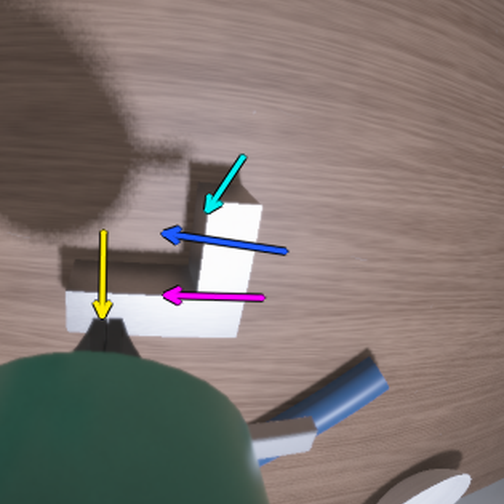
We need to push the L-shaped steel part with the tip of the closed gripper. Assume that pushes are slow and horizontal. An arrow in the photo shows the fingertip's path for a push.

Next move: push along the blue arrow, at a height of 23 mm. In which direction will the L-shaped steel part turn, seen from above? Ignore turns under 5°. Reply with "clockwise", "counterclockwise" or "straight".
counterclockwise
